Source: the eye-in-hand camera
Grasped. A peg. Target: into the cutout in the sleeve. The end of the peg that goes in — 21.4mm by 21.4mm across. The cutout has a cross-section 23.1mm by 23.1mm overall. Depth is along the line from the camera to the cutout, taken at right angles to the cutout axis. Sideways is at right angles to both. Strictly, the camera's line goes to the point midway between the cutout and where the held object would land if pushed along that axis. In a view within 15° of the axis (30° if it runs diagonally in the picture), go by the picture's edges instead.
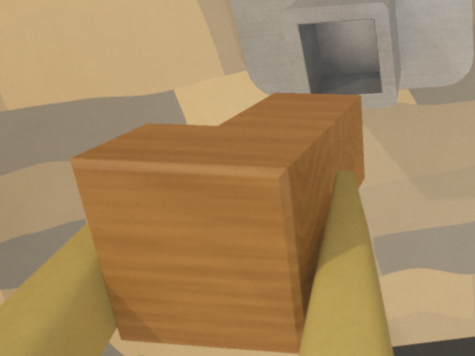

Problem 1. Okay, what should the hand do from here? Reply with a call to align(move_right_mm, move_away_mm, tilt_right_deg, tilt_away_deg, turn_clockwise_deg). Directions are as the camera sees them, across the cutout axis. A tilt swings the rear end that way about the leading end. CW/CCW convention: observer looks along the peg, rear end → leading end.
align(-3.5, -6.0, 9, 3, -4)
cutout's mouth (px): (341, 60)
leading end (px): (321, 136)
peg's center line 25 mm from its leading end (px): (286, 171)
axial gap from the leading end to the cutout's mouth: 43.2 mm
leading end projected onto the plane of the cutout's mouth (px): (343, 82)
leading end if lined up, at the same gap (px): (316, 109)
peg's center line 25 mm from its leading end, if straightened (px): (300, 184)
